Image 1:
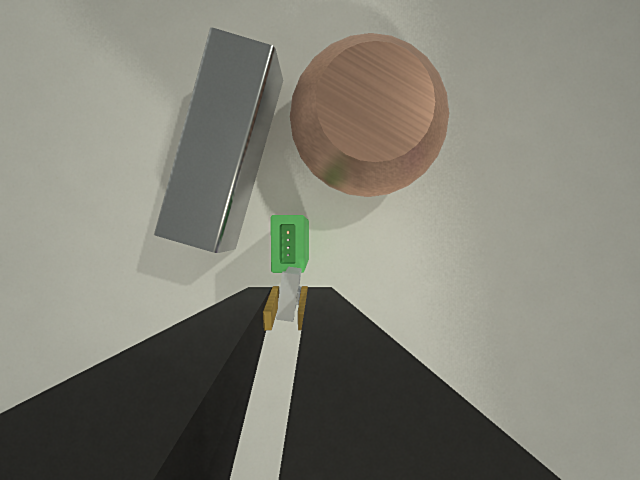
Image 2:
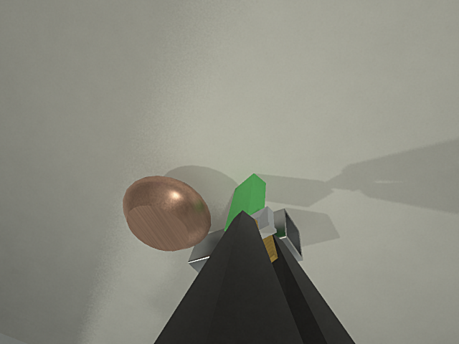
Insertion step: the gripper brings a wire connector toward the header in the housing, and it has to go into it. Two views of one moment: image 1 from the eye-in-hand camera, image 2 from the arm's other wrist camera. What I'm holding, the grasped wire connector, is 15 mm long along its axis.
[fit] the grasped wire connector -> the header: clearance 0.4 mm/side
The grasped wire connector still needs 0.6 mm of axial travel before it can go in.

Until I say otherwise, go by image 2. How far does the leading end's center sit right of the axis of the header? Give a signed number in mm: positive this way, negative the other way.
+8.6
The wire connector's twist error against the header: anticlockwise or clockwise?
The twist error is clockwise.
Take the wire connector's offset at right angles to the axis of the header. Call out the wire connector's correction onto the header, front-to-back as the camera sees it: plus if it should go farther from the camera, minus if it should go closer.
+14.2 mm
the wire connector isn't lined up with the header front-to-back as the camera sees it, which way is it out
forward, toward the camera
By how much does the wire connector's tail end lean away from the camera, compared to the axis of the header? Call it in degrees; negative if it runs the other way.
-2
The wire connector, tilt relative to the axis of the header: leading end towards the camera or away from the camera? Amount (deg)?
2° away
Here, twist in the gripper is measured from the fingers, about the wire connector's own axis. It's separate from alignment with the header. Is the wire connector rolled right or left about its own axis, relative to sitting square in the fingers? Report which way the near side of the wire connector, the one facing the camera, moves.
Right
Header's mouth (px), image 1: [287, 244]
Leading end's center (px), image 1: [292, 285]
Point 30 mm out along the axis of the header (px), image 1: [275, 249]
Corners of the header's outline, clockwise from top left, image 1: [279, 224], [295, 224], [295, 264], [279, 264]
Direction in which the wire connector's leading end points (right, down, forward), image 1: [0.01, -0.09, 1.00]
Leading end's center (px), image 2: [259, 214]
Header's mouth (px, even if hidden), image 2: [243, 228]
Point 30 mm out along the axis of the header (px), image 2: [235, 275]
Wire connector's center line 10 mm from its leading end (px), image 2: [259, 227]
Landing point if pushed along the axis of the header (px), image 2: [259, 213]
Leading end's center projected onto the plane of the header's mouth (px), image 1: [292, 285]
